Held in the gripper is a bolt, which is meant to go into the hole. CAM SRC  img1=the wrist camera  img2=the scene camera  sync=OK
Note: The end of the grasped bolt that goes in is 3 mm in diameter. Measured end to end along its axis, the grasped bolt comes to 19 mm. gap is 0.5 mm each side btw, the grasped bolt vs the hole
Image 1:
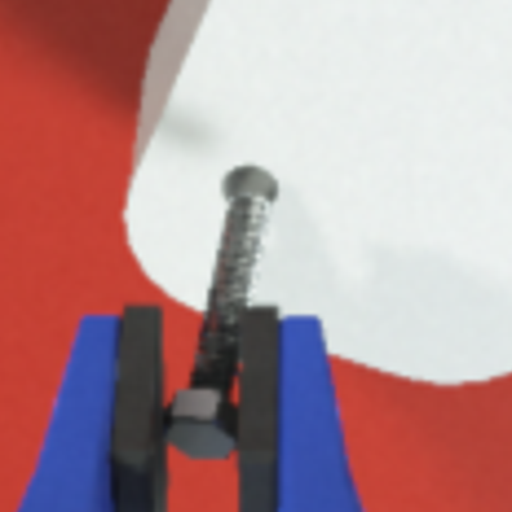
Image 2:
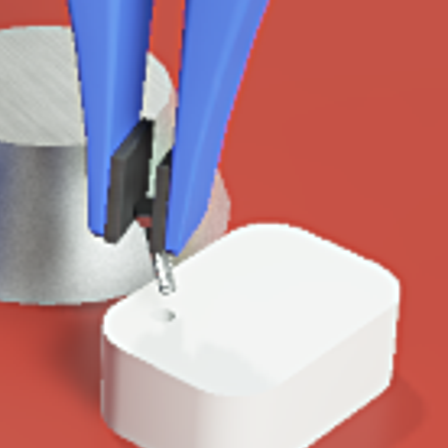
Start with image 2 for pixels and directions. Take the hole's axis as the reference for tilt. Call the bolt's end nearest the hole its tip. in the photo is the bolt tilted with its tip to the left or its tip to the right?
right
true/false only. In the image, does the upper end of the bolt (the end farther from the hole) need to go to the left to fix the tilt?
false
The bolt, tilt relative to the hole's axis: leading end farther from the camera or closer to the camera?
Farther
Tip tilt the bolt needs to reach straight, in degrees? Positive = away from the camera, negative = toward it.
-13°
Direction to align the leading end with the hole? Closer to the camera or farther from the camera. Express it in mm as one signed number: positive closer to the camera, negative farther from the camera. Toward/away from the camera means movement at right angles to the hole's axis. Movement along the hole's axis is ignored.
+1
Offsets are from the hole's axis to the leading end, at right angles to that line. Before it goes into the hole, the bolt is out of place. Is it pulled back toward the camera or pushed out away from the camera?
Pushed out
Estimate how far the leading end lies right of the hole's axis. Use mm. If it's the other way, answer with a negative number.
+1
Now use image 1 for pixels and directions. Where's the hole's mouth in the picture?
(249, 188)
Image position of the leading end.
(249, 205)
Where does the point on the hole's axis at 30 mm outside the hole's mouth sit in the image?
(226, 490)
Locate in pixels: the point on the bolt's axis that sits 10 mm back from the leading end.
(223, 327)
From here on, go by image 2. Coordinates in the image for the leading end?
(168, 289)
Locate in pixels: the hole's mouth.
(163, 315)
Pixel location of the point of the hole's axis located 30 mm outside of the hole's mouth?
(170, 153)
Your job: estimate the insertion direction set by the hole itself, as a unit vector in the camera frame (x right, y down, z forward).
[-0.02, 0.86, 0.52]
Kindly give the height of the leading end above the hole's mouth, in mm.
4
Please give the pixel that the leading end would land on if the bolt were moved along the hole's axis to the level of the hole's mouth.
(167, 310)
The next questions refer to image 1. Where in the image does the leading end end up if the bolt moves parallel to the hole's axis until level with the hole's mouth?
(252, 170)
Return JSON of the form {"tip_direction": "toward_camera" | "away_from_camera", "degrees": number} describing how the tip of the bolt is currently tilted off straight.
{"tip_direction": "toward_camera", "degrees": 16}
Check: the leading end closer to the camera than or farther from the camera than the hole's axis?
Closer
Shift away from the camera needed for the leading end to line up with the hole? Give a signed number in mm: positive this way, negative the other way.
+2
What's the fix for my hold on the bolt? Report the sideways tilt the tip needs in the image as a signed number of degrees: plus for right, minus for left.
-6°
